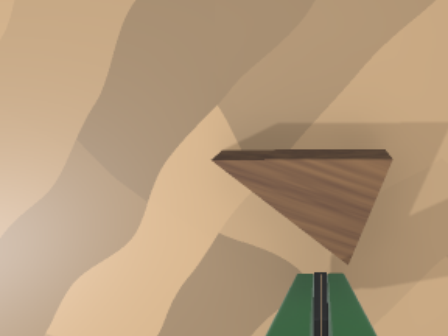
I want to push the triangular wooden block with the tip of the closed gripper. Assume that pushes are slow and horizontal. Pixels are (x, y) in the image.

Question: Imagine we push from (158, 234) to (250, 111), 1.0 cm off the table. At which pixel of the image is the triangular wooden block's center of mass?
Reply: (318, 189)

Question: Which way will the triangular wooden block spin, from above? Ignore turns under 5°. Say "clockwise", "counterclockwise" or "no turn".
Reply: clockwise
